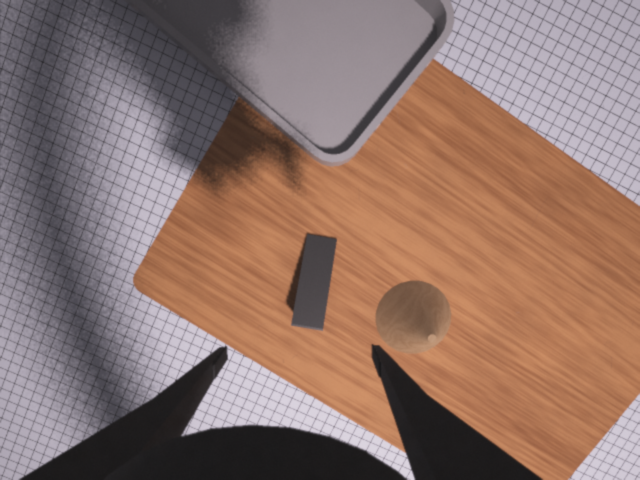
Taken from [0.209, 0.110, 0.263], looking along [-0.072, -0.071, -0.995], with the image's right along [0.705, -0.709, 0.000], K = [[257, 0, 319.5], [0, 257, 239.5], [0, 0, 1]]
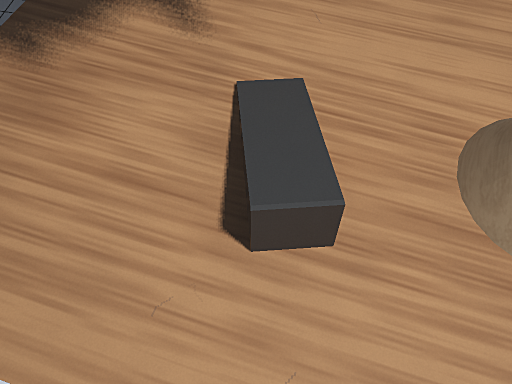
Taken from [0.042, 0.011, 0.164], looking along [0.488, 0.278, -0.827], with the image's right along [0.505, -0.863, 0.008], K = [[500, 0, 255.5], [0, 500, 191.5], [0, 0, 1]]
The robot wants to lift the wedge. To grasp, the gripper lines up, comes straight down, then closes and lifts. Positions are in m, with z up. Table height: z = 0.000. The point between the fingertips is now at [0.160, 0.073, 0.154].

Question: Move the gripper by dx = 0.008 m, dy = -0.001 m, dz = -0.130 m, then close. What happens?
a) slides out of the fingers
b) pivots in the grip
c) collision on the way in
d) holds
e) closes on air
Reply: e

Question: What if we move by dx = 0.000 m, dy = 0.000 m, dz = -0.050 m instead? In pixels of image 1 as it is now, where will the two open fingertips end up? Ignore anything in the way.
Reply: [256, 310] and [356, 309]

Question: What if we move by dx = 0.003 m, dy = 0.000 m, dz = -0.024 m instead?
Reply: [248, 324] and [366, 322]
